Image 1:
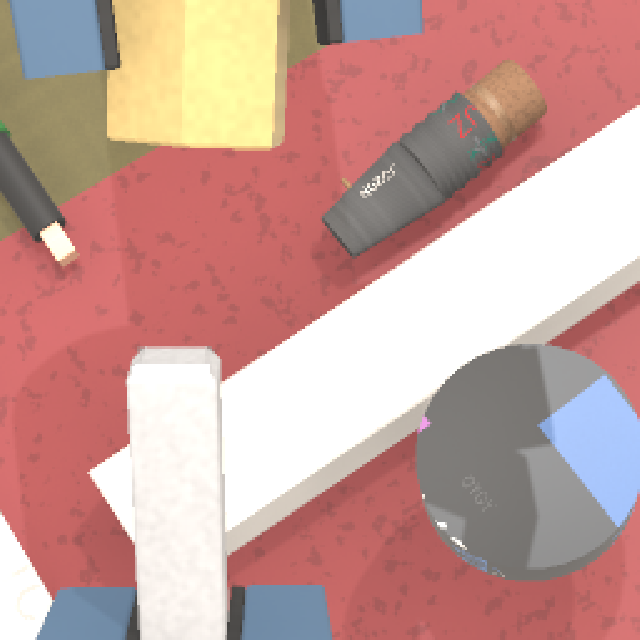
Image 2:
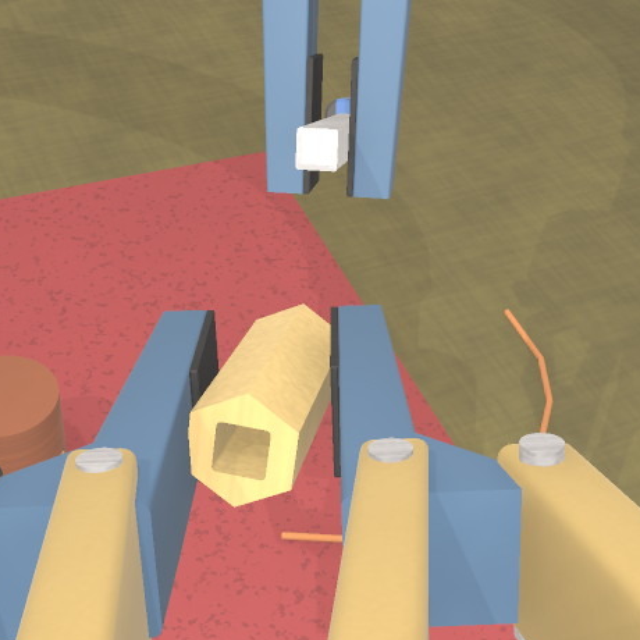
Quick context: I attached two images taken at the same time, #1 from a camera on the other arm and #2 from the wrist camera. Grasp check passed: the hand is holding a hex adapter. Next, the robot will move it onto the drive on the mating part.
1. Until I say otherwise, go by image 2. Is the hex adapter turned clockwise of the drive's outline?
Yes.
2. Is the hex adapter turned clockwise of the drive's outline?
Yes.
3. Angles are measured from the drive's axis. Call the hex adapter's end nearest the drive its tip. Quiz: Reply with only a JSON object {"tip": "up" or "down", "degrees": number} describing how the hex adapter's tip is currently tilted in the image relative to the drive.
{"tip": "up", "degrees": 7}
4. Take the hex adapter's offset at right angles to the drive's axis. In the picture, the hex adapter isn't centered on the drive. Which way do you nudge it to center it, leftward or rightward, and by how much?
Rightward, 2 mm
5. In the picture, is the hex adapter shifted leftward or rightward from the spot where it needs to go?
It's shifted leftward.
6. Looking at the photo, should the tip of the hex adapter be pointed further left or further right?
It should be pointed further left.
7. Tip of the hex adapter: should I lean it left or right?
Left.
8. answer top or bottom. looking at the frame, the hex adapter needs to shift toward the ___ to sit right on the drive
top
